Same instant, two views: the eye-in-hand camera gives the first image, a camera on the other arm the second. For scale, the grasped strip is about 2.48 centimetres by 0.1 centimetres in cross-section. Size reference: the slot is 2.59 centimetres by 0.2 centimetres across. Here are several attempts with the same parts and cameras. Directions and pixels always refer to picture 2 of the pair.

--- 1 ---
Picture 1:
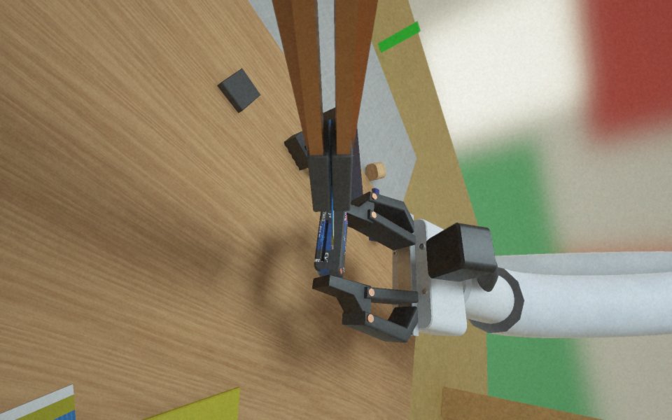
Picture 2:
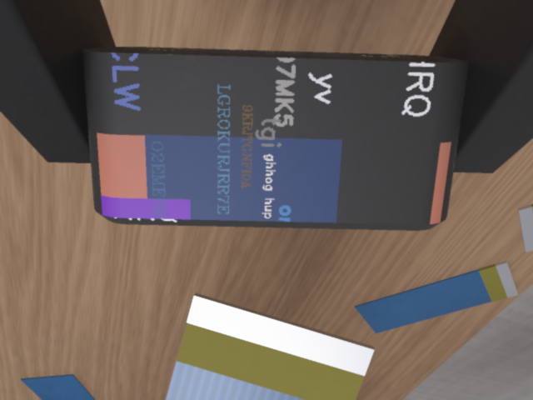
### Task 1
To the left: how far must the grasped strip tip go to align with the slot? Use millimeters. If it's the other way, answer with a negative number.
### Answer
-0.2
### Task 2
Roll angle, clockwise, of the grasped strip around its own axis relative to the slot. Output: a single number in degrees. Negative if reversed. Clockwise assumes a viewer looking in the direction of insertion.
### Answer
-6
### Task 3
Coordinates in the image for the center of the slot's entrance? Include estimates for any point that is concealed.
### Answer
x=291, y=201

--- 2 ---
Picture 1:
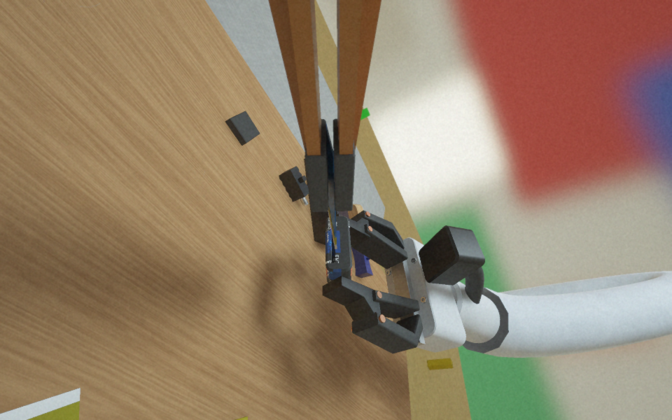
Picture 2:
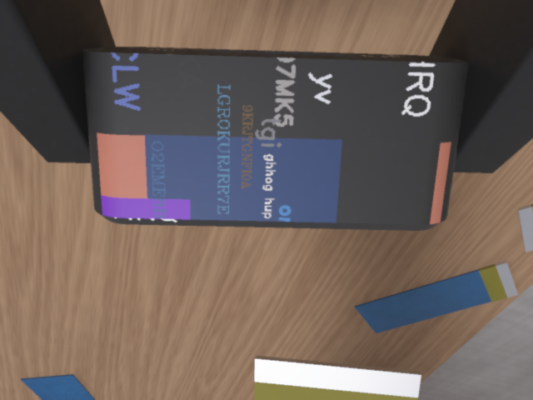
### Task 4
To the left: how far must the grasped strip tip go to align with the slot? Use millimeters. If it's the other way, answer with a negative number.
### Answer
8.0
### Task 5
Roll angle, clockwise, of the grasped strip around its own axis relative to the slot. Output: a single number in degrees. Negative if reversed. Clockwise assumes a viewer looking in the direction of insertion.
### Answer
-8
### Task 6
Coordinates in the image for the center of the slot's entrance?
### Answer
x=291, y=201

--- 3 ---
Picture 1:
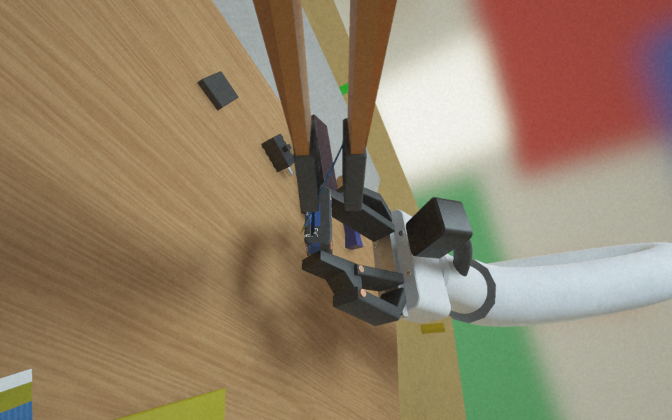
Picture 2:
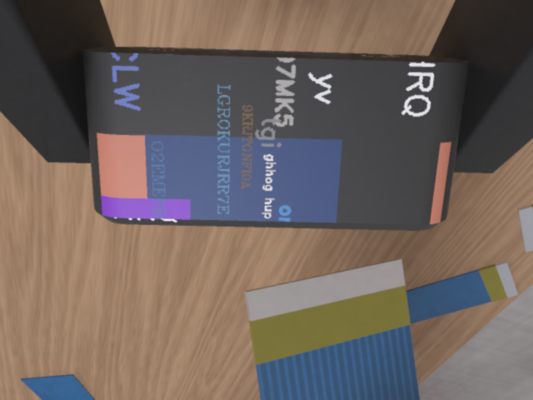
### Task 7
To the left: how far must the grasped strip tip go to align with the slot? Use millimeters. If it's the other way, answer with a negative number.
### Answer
5.5
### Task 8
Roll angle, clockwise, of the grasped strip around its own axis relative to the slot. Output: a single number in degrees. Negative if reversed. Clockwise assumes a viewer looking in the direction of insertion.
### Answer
20
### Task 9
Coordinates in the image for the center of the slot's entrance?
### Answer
x=291, y=201

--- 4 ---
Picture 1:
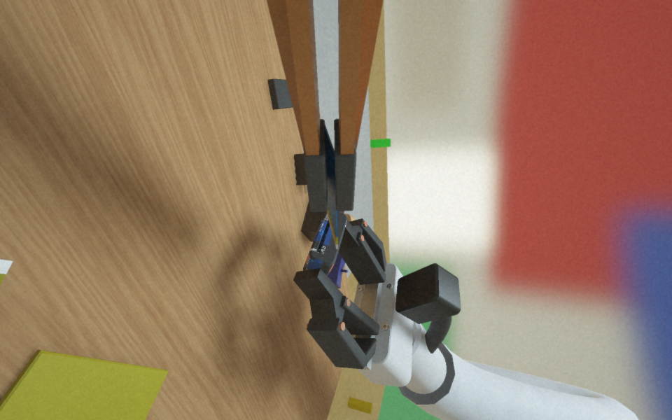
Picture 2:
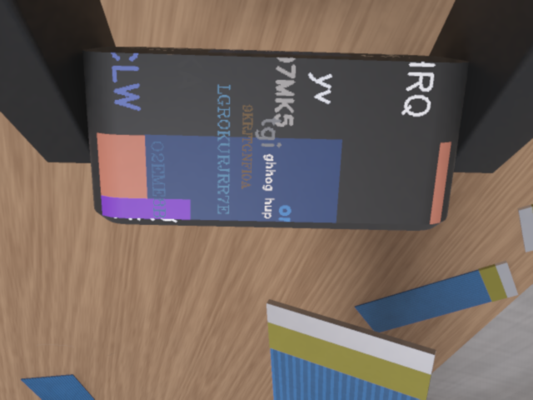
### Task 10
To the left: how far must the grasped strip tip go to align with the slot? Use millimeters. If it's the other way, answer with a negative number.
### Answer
8.7
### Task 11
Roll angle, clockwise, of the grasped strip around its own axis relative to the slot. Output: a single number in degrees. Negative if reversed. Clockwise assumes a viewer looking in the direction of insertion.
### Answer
-27
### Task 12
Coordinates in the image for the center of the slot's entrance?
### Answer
x=291, y=201
